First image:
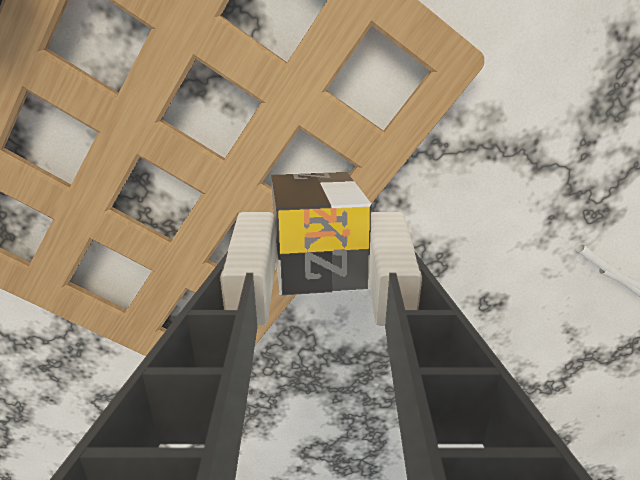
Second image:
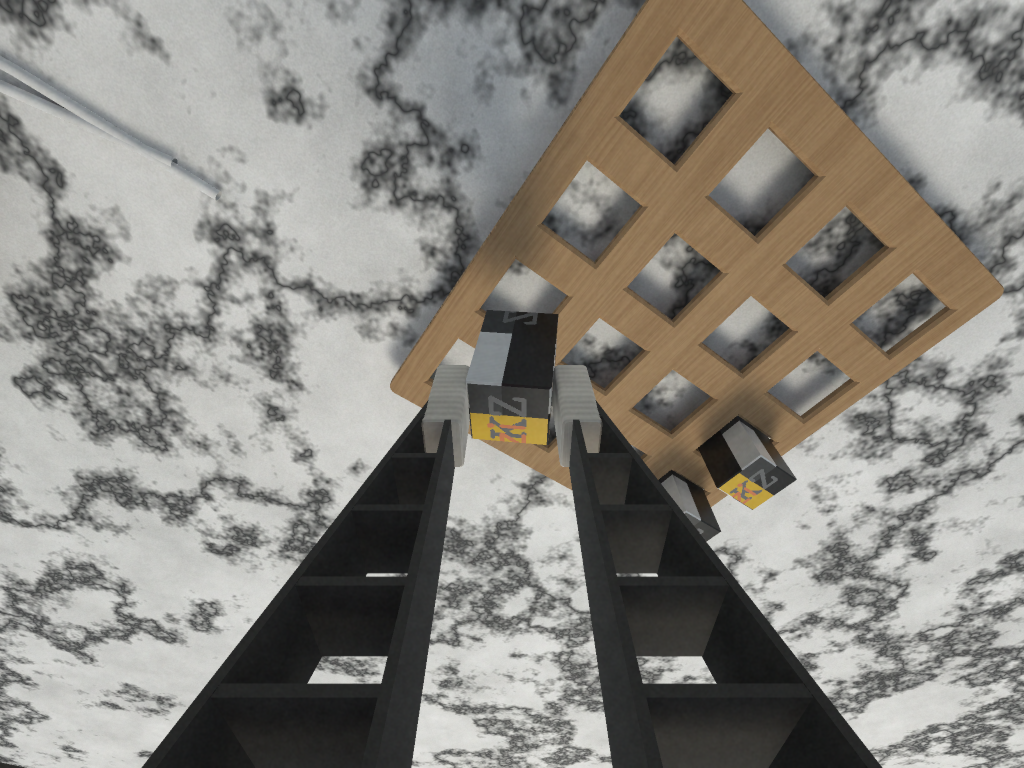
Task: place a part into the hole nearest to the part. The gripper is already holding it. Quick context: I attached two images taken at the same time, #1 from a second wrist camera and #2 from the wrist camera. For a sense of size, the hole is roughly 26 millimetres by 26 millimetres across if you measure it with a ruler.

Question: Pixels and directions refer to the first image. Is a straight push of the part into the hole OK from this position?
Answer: No. Tilt the part's back end 5.7° to the left and 8.9° further from the camera, pivoting on its tip. Turn it 35.2° clockwise, as seen from its back end. Shift the part 0.8 mm further from the camera. Then guide it straight in.

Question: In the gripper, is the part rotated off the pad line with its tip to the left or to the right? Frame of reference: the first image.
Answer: Left
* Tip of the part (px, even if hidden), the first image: (309, 209)
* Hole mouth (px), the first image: (309, 176)
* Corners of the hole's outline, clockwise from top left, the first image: (299, 129), (357, 168), (317, 219), (261, 184)
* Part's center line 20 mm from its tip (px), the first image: (317, 229)
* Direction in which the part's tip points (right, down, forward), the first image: [-0.12, -0.33, 0.93]
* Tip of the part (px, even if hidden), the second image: (522, 340)
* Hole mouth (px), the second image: (523, 304)
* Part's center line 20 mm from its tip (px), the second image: (515, 377)
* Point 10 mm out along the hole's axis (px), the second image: (523, 314)
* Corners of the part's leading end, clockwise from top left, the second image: (488, 310), (556, 314), (553, 367), (491, 363)
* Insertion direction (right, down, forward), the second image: [0.02, -0.54, 0.84]
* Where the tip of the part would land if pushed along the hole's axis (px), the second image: (522, 306)
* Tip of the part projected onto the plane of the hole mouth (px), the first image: (309, 174)

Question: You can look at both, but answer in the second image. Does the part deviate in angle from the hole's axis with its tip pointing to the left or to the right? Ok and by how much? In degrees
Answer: 5.7° right

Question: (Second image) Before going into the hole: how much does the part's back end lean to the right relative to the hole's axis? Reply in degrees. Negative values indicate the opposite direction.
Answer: -5.7

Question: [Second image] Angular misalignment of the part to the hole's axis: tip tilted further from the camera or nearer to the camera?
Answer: Nearer

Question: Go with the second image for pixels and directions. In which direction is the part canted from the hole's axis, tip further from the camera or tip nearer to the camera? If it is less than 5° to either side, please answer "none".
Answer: Nearer

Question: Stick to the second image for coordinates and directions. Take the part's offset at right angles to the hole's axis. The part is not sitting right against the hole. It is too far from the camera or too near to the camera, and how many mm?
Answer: Too far from the camera, by 0.8 mm.

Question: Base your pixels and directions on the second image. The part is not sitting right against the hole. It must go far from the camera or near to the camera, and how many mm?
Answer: Near to the camera, by 0.8 mm.
